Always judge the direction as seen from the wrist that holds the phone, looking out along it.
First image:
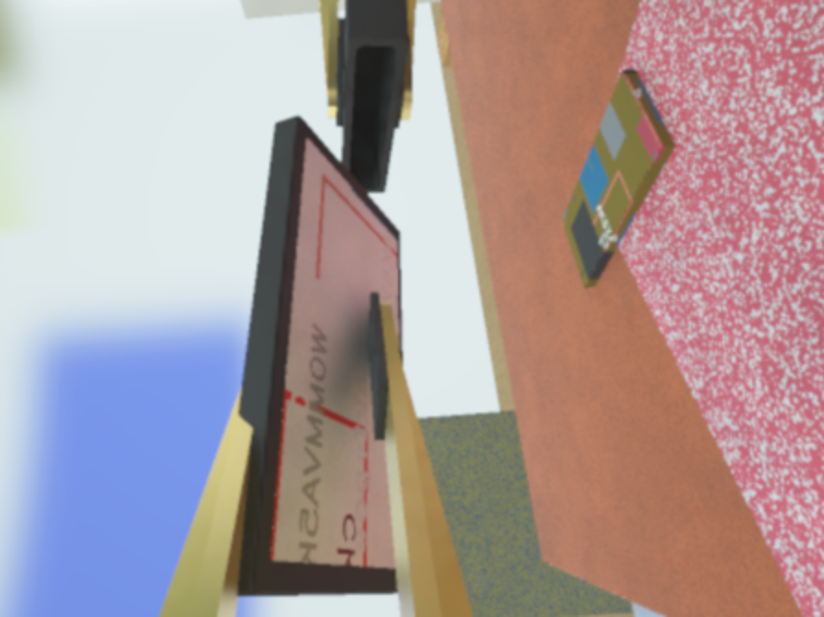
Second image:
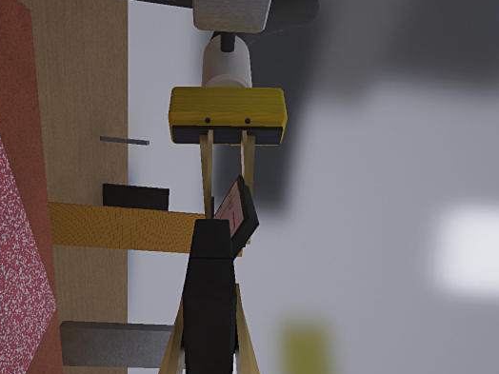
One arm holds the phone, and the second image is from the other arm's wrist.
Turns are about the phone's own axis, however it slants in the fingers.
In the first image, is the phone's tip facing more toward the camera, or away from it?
away
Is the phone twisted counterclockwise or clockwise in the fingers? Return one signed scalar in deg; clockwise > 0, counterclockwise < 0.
-29
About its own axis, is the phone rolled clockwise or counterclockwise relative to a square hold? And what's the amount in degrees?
counterclockwise, 29°
